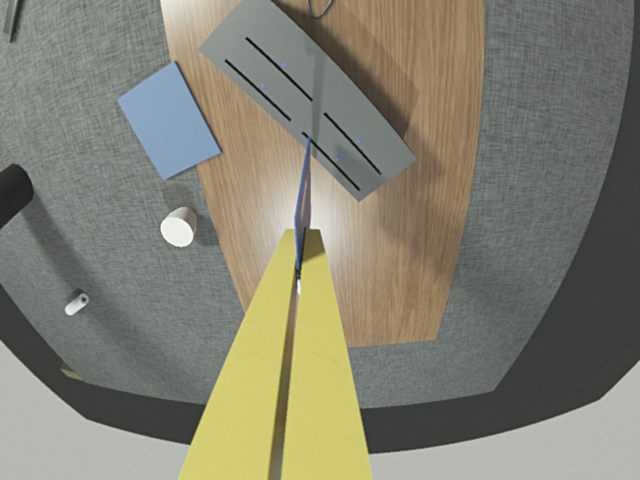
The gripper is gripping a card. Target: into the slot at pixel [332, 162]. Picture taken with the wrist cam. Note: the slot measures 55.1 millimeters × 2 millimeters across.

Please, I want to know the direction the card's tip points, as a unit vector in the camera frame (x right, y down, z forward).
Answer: [0.02, -0.60, 0.80]

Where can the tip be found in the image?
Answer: [310, 178]

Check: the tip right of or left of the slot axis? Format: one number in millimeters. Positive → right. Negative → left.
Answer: -14

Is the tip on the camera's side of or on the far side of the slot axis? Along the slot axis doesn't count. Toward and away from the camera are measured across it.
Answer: far side

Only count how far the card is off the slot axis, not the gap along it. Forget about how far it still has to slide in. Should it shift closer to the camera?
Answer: Yes

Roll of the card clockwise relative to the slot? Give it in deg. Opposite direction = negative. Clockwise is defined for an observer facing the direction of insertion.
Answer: 43

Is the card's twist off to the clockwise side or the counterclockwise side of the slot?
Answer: clockwise

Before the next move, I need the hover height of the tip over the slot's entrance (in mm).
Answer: 17 mm

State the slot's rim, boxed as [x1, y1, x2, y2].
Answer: [301, 131, 360, 191]

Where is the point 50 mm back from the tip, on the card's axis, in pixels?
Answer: [304, 225]

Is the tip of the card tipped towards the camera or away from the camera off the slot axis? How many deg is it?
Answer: towards, 1°
